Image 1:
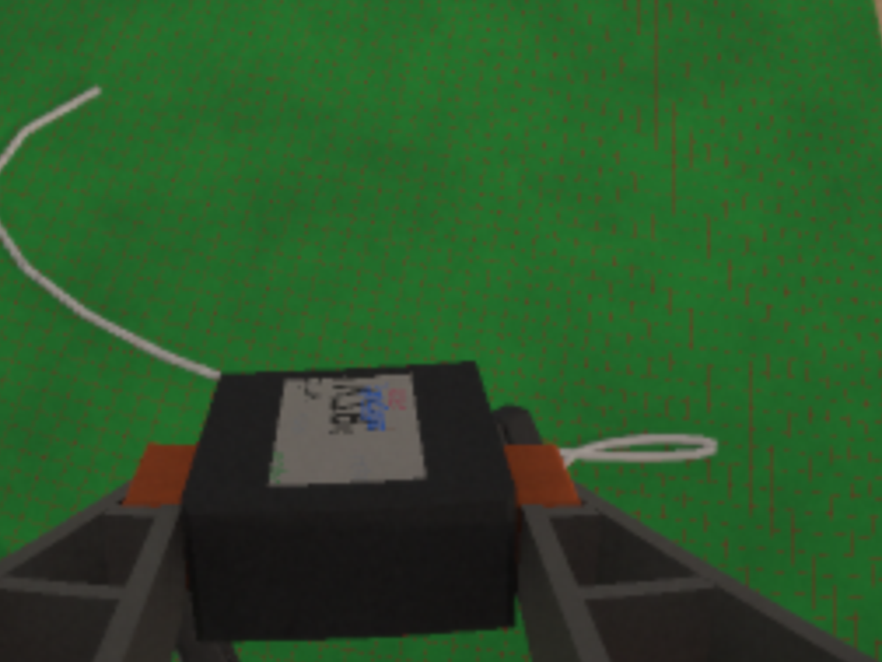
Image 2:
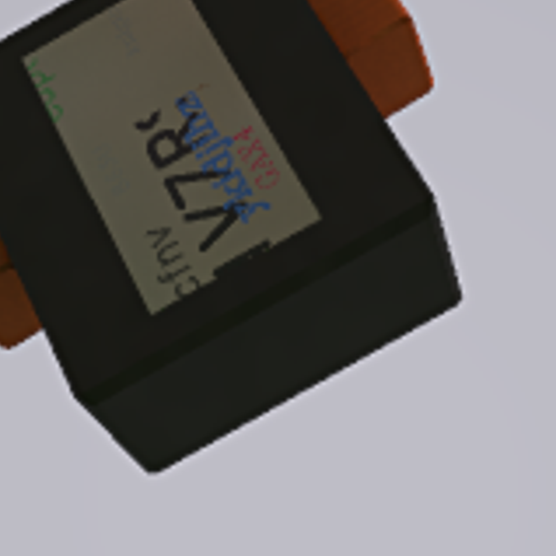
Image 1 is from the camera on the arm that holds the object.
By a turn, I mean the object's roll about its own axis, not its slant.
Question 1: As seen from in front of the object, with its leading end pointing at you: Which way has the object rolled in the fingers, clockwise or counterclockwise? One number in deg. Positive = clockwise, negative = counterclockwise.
+3.1
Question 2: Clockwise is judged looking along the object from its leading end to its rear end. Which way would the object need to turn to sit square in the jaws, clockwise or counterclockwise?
Counterclockwise
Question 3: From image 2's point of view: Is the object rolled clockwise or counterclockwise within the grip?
Clockwise
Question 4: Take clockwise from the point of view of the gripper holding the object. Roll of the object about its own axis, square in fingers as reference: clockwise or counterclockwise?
Counterclockwise
